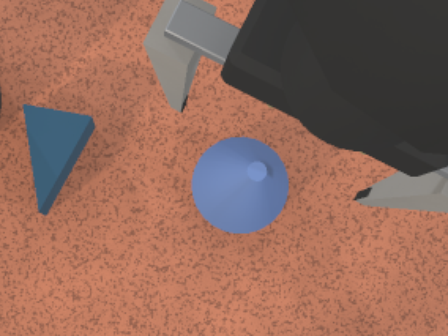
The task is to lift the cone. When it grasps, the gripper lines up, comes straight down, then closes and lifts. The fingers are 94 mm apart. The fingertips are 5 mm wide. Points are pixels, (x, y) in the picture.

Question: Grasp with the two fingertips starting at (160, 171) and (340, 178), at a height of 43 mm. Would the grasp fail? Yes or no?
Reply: No
